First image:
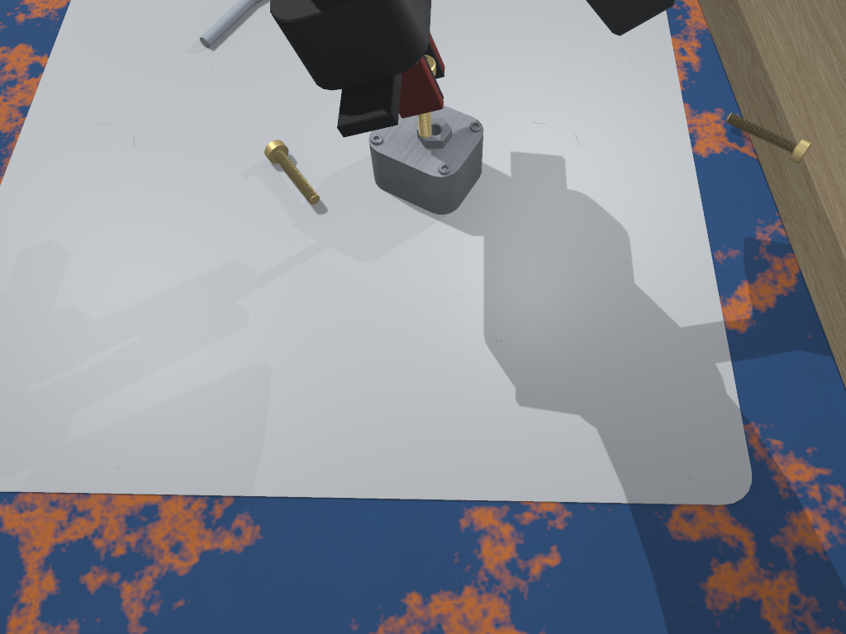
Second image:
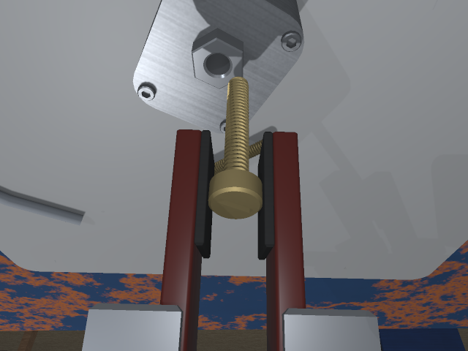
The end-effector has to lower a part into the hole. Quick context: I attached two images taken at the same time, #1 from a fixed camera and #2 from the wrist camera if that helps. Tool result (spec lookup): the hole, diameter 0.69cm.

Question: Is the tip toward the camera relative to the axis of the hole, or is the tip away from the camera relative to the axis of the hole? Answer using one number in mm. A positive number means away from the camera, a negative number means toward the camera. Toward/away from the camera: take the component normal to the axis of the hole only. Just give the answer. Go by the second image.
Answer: 3.6

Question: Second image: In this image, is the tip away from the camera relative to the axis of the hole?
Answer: Yes
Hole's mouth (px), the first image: [434, 128]
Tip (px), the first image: [425, 133]
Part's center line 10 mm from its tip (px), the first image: [424, 118]
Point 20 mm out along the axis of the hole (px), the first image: [433, 97]
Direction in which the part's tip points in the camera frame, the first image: [0.03, 0.48, 0.88]
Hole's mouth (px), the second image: [217, 65]
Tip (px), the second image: [238, 84]
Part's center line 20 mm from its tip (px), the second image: [237, 133]
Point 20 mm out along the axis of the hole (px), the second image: [213, 112]
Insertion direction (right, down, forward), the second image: [0.02, -0.77, 0.63]
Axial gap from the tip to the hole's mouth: 3.2 mm
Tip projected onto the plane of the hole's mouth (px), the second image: [238, 78]
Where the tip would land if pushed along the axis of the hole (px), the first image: [425, 138]
